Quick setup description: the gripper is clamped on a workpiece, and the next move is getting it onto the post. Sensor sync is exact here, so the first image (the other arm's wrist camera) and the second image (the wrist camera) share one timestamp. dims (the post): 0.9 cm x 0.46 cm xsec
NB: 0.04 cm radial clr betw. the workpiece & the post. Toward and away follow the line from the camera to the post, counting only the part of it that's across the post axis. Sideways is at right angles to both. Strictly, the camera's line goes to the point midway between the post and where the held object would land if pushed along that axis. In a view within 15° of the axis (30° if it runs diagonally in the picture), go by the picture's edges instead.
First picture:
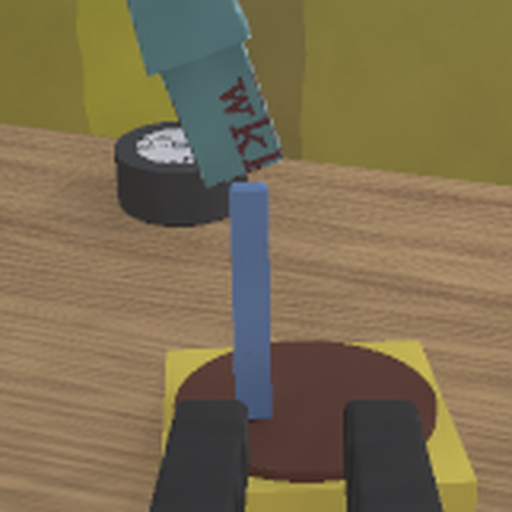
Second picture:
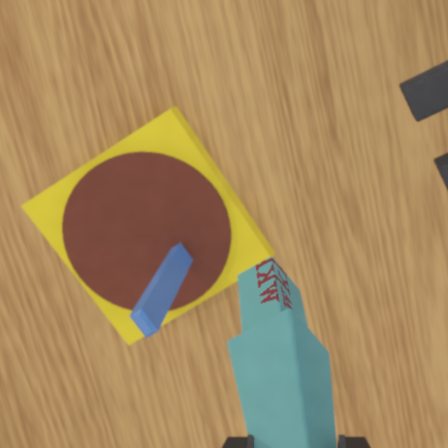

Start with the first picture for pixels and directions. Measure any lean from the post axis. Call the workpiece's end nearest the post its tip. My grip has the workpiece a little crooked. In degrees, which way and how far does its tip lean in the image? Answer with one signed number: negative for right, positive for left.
-19.2°
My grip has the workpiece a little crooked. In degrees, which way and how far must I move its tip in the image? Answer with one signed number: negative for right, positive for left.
19.2°
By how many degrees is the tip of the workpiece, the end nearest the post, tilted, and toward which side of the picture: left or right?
19.2° to the right
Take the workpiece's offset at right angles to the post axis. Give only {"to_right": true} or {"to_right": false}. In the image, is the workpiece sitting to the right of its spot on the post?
{"to_right": false}
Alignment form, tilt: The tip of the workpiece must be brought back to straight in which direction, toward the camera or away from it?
The tip must be brought back 1.5° away from the camera.
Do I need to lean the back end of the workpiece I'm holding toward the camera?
Yes.
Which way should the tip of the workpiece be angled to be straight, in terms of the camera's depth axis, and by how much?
Away from the camera, 1.5°
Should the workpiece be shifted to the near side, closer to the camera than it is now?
No
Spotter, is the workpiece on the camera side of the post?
Yes
